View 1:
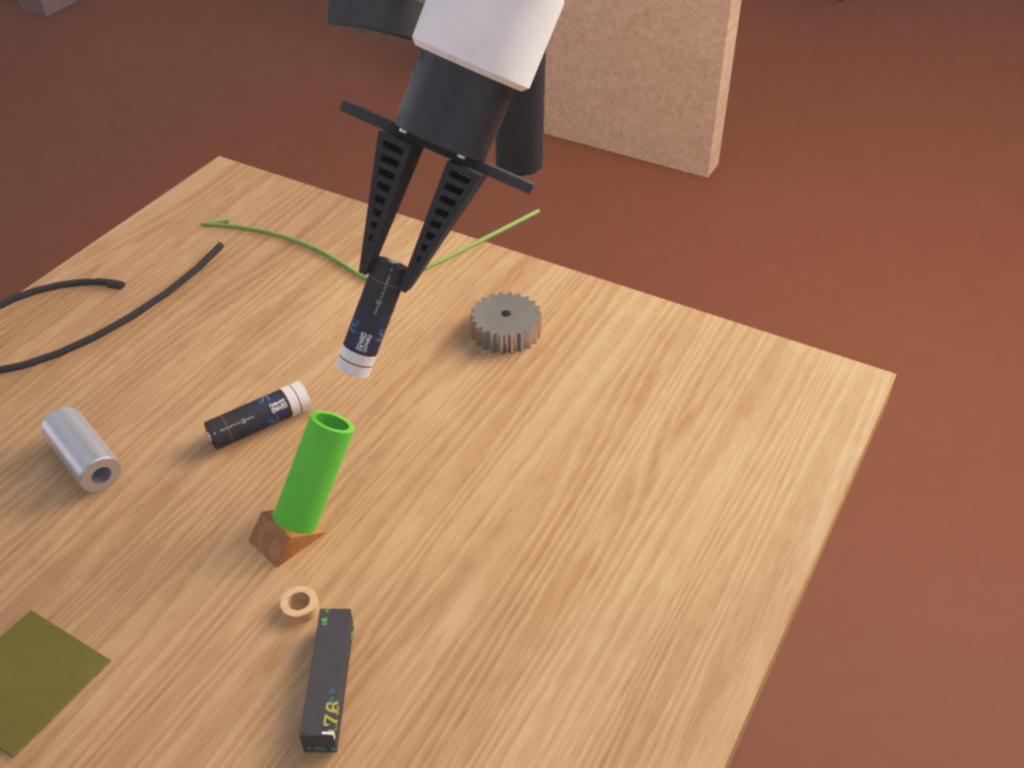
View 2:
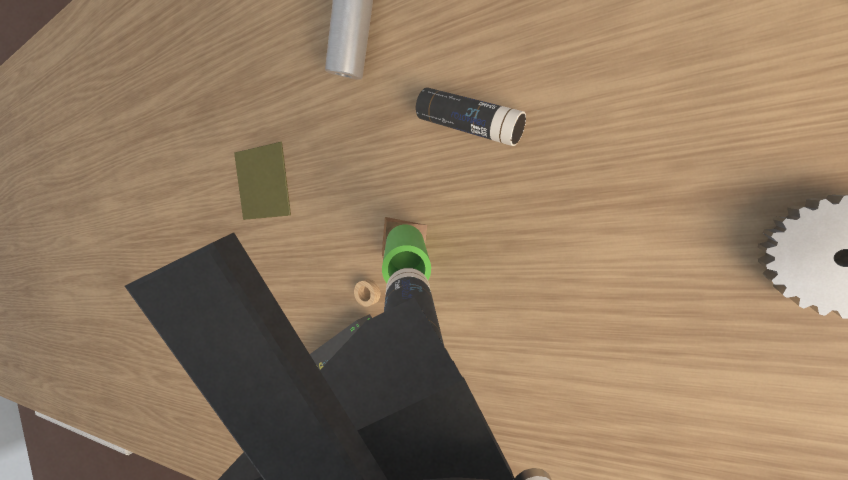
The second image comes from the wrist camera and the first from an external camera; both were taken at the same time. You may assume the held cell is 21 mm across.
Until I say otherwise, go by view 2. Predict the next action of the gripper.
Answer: It's lined up and straight, so guide it straight in.
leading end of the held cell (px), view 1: (351,370)
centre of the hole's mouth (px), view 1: (332,421)
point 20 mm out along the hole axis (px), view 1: (343,392)
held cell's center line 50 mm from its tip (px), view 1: (380,294)
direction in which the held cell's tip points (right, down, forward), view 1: [-0.38, 0.89, 0.27]
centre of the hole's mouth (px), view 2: (406,269)
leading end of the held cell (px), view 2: (408,288)
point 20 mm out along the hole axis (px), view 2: (407,280)
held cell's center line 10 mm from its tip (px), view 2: (408,295)
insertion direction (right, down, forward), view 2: [-0.07, -0.21, 0.97]
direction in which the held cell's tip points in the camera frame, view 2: [-0.07, -0.21, 0.97]
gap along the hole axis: 34.7 mm
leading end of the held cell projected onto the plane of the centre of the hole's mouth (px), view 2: (406,269)
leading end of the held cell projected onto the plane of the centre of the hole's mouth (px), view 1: (332,421)
